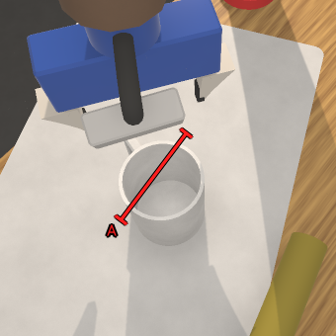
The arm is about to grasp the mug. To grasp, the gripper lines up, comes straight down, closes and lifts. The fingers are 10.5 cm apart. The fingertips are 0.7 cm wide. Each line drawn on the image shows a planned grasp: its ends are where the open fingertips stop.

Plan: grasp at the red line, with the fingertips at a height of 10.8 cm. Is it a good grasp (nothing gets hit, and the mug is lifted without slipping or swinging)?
No.
